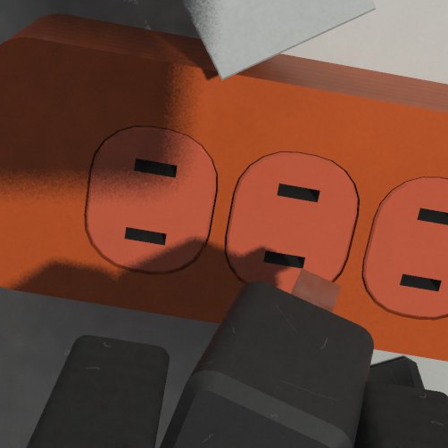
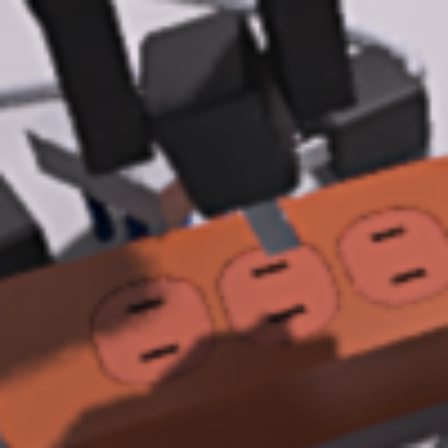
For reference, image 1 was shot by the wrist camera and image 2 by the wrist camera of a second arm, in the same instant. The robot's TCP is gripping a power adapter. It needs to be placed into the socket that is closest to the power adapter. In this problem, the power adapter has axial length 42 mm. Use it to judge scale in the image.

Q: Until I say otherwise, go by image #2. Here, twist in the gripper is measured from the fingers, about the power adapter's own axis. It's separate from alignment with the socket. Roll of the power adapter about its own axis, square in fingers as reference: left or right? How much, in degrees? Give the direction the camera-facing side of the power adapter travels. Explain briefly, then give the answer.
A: Across its leading end, its midline runs from (265, 230) to (298, 220)
Square in the fingers, that would run from (265, 232) to (297, 217)
So it's rolled about 10° left
So: left, 10 deg
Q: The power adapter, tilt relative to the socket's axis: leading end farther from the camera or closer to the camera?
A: farther
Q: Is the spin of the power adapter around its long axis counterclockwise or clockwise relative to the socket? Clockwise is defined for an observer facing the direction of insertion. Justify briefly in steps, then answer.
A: Across its leading end, its midline runs from (265, 230) to (298, 220)
Matched to the socket, that would run from (265, 232) to (297, 217)
So it's rolled about 10° clockwise
So: clockwise
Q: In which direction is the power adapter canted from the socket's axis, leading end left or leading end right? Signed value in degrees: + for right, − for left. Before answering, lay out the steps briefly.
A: Leading end at (281, 225)
30 mm back along its center line: (219, 110)
If it were straight, that would be at (256, 96)
The difference has a component of 38.9 px left
At about 6.16 px/mm, that's 38.9 / 6.16 = 6.3 mm
Its tail end leans asin(6.3 / 30) = 12° that way, so its leading end points right
So: 12
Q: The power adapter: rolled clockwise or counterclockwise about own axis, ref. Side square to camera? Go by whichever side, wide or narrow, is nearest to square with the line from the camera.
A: clockwise
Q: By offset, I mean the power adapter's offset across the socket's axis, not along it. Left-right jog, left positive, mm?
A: 3.0 mm
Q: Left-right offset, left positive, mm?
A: -3.0 mm
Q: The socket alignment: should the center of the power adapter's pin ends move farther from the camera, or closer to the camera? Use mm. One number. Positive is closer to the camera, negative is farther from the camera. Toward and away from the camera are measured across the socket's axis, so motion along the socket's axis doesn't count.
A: -4.5
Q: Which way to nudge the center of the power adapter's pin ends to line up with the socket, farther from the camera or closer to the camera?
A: farther
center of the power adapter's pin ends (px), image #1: (304, 314)
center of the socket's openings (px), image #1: (291, 226)
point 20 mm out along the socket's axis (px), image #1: (294, 279)
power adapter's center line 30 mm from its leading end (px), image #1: (259, 428)
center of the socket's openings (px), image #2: (278, 291)
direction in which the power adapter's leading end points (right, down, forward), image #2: [0.20, 0.63, 0.75]
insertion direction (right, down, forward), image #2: [0.01, 0.71, 0.70]
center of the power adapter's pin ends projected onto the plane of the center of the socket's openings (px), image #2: (297, 304)
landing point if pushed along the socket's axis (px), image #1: (299, 254)
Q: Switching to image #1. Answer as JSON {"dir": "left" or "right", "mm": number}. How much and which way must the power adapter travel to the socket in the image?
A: {"dir": "left", "mm": 1.1}
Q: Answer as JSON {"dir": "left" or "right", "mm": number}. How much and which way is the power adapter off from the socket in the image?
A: {"dir": "right", "mm": 1.1}
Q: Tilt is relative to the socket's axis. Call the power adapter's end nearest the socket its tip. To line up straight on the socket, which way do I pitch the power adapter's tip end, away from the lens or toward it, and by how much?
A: Toward the lens, 3°
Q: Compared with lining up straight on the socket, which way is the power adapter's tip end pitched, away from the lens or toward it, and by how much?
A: Away from the lens, 3°
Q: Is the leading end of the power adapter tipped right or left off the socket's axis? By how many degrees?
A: right, 12 deg
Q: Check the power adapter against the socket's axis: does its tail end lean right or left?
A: left
